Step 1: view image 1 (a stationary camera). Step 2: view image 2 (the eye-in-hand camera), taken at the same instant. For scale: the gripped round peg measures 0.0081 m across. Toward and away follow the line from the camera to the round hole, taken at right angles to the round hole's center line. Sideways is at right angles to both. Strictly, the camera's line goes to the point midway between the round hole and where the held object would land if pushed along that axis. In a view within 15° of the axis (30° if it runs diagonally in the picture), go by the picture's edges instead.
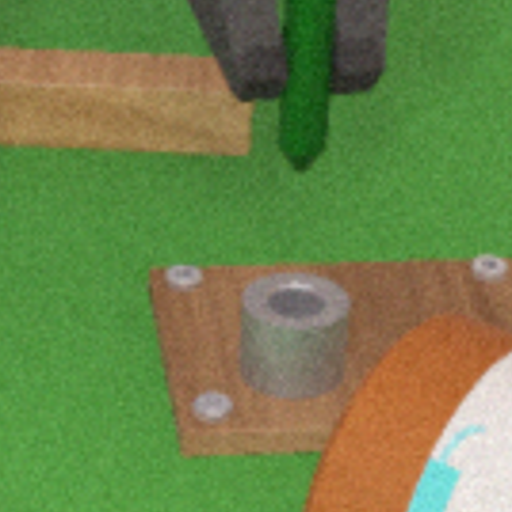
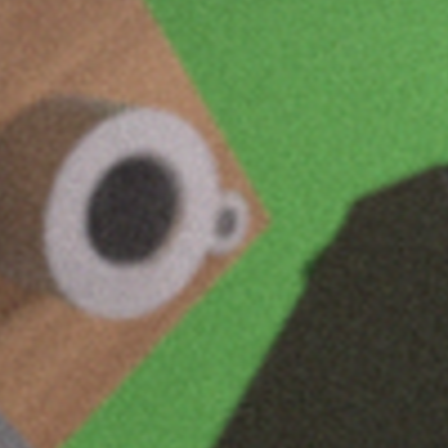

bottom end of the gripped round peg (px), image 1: (300, 170)
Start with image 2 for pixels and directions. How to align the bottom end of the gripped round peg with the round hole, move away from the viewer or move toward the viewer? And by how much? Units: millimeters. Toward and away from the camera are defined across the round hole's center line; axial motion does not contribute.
0.3 mm toward
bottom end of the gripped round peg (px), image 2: (309, 271)
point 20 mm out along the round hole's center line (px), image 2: (274, 254)
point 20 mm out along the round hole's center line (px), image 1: (302, 194)
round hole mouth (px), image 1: (295, 300)
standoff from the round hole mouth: 24.3 mm
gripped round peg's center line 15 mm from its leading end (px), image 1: (305, 88)
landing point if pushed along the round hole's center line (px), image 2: (137, 218)
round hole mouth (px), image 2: (136, 212)
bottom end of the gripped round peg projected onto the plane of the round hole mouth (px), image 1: (292, 299)
